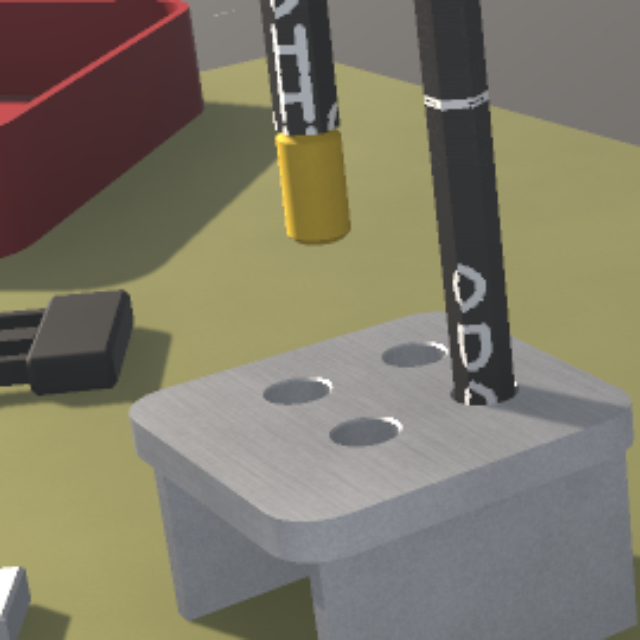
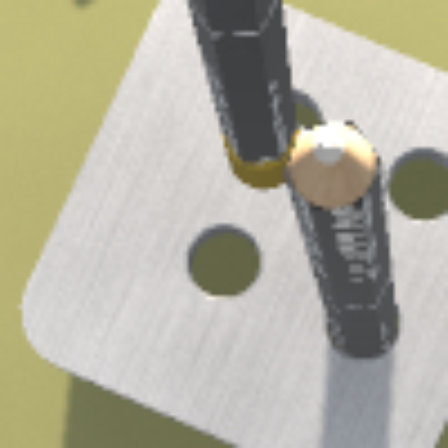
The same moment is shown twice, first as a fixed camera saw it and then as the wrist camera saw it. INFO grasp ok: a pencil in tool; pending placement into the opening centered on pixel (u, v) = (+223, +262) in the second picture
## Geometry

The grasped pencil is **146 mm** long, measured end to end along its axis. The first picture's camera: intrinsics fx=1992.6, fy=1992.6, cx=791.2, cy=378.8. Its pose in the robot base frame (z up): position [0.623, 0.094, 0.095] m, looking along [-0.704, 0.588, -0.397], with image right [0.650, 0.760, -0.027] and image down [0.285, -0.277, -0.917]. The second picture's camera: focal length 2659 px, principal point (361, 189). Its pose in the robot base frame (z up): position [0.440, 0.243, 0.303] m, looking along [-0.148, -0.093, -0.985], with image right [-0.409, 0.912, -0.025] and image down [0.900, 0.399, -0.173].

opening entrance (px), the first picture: (365, 431)
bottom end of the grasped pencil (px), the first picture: (320, 238)
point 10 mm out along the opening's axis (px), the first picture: (356, 360)
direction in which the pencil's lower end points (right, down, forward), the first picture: [0.02, 0.93, 0.38]
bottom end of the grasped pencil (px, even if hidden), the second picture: (264, 155)
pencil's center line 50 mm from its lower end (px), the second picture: (245, 56)
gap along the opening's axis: 2.3 cm
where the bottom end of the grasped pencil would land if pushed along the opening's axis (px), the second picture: (276, 191)
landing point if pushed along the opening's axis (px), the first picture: (341, 403)
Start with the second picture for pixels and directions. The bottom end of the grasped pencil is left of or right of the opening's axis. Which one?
right
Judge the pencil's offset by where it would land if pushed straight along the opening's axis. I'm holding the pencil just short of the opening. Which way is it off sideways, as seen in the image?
Right.
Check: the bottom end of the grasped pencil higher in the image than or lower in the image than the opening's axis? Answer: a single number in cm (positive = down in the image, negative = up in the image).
-0.9
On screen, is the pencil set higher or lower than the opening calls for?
higher
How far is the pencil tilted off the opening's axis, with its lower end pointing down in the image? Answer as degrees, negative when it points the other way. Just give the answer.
0
